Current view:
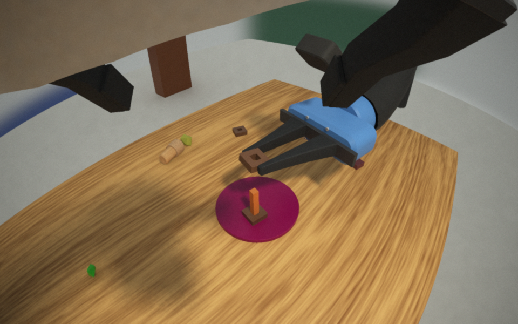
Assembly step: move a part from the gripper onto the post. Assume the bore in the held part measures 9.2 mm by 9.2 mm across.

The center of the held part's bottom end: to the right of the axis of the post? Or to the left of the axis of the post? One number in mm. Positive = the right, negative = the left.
1.1
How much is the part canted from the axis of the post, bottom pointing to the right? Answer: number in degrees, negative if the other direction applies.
-9.4
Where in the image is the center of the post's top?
(253, 190)
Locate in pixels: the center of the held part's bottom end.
(254, 163)
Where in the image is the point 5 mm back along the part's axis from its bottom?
(254, 159)
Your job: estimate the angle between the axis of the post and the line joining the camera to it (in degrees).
44.0 degrees
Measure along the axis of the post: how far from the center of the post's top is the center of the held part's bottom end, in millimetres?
42.9 mm
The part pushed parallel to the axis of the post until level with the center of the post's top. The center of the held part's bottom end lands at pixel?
(254, 191)
